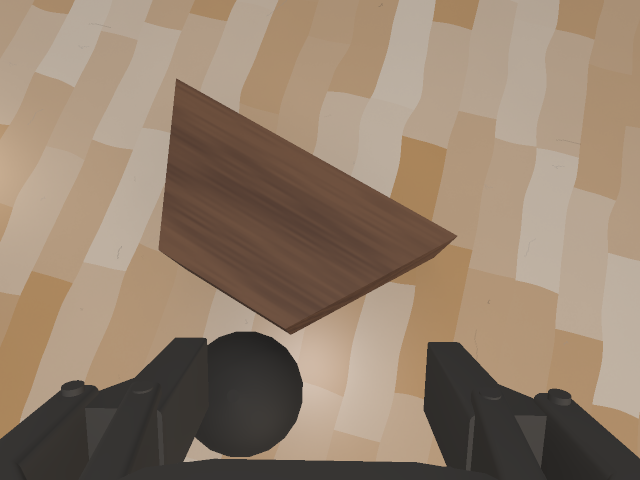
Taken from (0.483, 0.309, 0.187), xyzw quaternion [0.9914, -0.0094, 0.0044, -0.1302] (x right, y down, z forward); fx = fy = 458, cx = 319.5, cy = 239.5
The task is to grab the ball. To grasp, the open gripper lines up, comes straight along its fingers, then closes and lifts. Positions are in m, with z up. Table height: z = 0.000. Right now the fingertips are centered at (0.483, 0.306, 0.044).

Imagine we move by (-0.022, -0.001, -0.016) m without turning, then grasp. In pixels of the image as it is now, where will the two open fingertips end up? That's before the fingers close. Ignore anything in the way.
(152, 375) and (347, 378)

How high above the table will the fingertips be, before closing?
0.027 m

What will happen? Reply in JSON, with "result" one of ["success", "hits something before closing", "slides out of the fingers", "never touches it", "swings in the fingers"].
{"result": "success"}

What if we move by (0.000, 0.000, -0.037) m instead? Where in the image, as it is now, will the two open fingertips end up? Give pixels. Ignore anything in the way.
(230, 371) and (403, 374)

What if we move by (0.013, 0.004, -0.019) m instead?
(258, 359) and (449, 362)

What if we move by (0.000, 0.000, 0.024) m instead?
(185, 375) and (447, 380)

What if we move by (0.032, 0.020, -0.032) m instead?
(314, 314) and (485, 317)
